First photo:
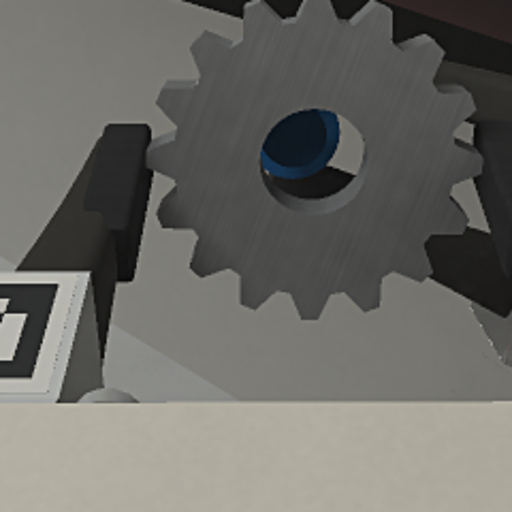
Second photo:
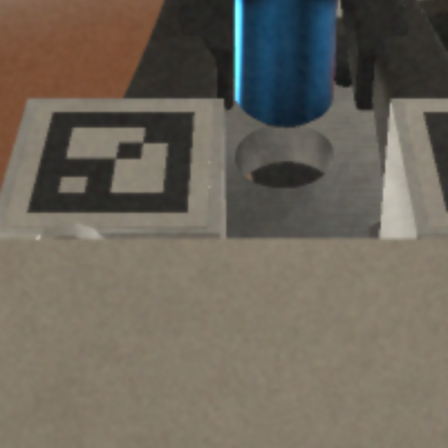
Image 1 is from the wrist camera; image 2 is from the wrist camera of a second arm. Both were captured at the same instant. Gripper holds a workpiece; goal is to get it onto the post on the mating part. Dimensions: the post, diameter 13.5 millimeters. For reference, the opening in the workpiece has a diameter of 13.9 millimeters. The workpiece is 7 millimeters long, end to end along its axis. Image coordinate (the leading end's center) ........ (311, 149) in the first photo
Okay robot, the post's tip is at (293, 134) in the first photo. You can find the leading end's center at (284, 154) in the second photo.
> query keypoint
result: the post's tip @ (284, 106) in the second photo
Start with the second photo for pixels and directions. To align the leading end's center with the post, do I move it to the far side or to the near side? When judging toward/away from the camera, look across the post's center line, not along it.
Far side
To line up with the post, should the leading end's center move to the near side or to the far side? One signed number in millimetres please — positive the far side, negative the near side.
2.6
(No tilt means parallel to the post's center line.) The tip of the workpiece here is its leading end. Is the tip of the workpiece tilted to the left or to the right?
The tip is tilted to the left.
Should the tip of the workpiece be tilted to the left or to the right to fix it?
The tip should be tilted to the right.
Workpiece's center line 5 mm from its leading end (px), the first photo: (313, 158)
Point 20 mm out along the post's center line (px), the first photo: (296, 162)
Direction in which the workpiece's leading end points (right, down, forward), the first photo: [0.02, -0.21, 0.98]
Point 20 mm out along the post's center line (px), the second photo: (282, 214)
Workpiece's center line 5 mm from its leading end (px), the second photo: (285, 182)
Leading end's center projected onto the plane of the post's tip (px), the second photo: (285, 118)
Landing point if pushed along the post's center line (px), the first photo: (310, 141)
